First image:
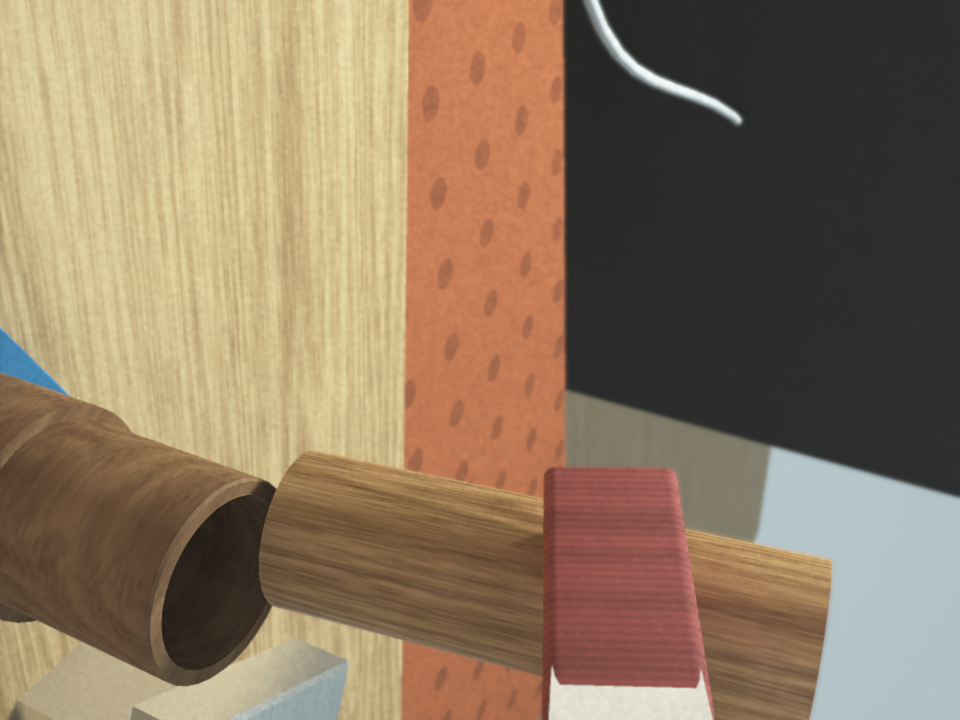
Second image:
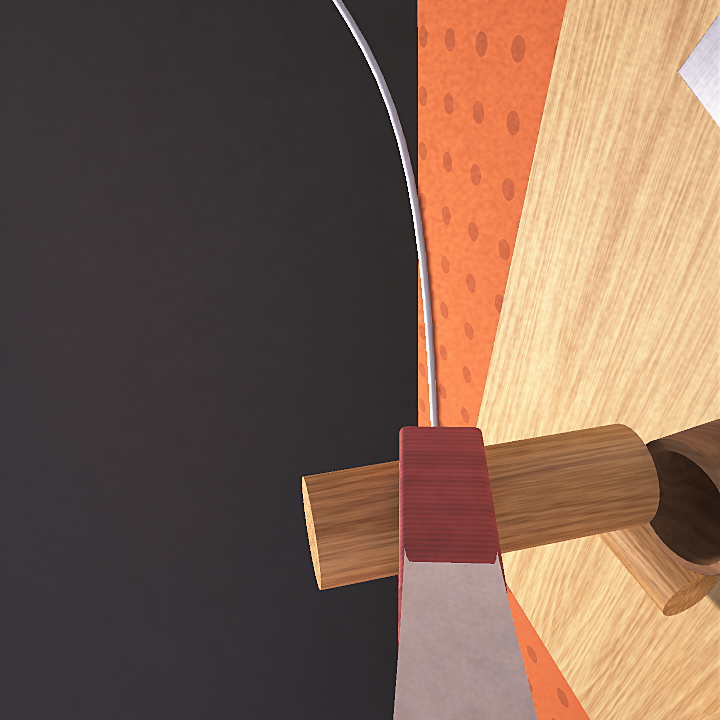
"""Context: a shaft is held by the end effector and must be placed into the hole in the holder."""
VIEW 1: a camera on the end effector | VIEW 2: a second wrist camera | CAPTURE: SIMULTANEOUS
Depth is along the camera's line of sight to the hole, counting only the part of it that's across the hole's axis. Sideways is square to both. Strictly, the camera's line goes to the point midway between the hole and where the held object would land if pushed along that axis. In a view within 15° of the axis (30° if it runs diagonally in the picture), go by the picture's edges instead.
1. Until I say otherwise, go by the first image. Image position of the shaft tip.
(298, 528)
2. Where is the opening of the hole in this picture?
(226, 582)
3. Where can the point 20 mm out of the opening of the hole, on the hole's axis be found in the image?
(349, 633)
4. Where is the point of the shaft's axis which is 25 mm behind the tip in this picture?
(463, 567)
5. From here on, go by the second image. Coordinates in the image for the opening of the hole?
(680, 507)
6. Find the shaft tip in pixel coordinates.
(626, 473)
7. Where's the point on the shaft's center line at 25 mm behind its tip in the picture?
(522, 493)
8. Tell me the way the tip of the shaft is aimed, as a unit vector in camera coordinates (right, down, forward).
[0.97, -0.14, 0.18]
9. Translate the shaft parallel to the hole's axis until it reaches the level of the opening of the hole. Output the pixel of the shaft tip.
(637, 470)
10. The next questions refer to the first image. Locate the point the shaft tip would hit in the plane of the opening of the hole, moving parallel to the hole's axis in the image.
(282, 522)
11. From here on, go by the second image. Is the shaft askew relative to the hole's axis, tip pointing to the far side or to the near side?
near side
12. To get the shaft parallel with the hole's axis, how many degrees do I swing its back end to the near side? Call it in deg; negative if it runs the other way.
5
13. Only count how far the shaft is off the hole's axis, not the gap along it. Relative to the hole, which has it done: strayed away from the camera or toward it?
away
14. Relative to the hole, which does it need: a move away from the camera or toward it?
toward
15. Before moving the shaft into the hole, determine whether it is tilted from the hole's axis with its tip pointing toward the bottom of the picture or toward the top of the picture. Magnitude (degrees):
8 degrees down
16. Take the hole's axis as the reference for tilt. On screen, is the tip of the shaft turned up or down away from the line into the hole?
down
